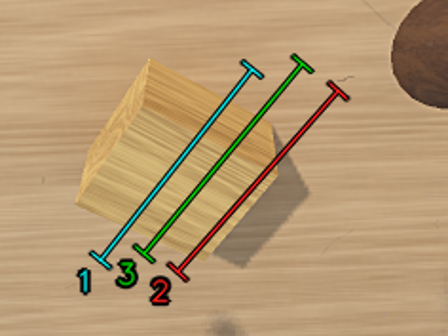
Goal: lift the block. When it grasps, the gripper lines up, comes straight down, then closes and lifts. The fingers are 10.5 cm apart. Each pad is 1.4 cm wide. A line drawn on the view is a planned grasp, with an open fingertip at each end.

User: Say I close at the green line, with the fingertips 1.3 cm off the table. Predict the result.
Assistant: It's held firmly, and lifts cleanly.
